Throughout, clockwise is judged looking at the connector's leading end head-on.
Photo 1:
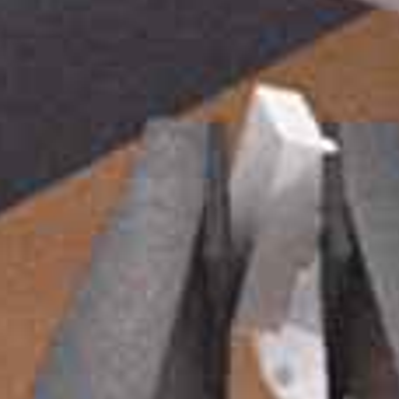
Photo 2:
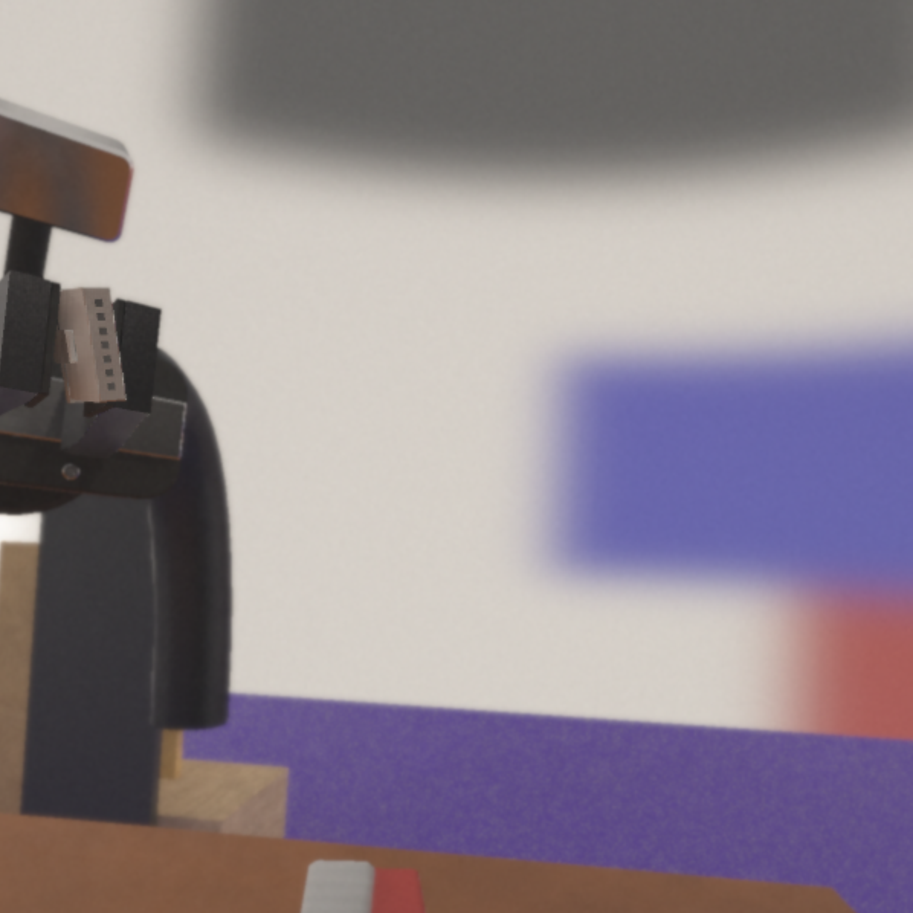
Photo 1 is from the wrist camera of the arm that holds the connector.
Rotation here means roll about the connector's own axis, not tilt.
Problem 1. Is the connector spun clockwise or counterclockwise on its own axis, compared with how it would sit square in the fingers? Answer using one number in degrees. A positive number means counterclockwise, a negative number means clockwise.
+16
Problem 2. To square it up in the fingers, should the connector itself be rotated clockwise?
yes
